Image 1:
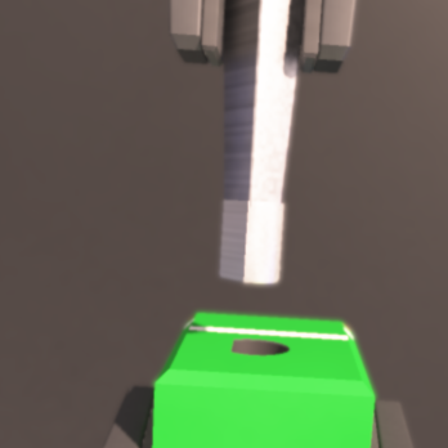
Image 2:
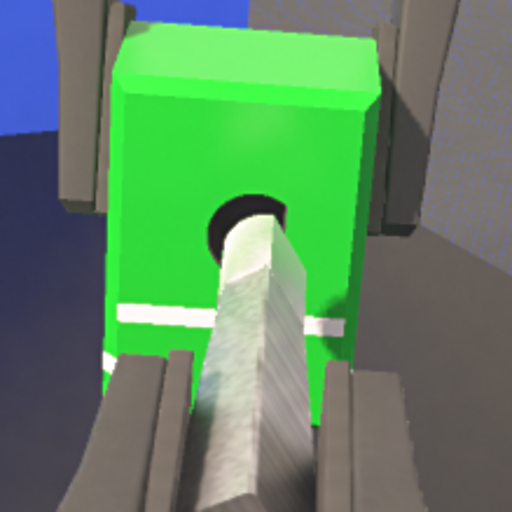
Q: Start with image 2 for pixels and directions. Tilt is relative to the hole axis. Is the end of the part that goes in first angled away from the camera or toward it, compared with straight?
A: toward
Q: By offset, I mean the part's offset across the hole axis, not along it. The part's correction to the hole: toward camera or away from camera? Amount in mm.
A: Away from camera, 3 mm.
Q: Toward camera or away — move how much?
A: 3 mm away from the camera.
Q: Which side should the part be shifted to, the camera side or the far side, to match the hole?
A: The far side, 3 mm.
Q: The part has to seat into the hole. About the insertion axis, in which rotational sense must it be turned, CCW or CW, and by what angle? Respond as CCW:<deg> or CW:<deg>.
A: CW:30.9
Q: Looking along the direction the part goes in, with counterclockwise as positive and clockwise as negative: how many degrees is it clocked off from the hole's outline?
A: 30.9°
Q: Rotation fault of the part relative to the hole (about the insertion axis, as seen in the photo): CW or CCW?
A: CCW
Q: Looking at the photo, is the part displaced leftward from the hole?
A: No
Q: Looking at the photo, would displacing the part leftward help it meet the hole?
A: Yes
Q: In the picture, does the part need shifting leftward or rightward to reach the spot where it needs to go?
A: It needs shifting leftward.
